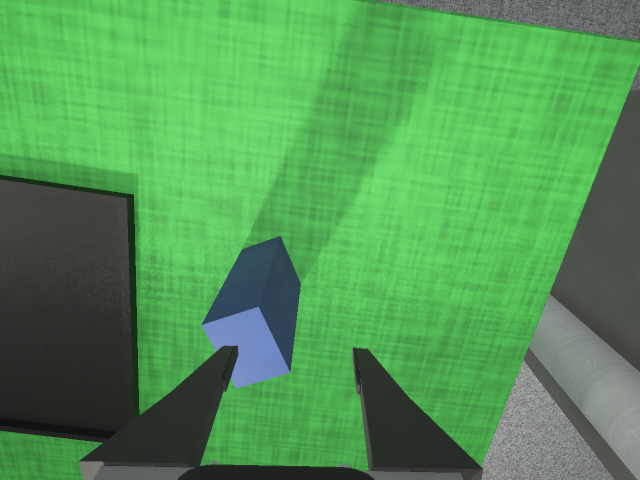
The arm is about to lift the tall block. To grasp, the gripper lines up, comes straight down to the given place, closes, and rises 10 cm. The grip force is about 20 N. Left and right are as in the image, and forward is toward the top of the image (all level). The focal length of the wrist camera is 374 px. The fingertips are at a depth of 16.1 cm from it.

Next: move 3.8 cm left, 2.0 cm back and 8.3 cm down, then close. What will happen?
It's held firmly, and lifts cleanly.

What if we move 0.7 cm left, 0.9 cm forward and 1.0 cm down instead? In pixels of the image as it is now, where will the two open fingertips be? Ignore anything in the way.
(226, 318) and (336, 320)

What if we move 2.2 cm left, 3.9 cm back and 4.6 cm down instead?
(222, 356) and (306, 357)
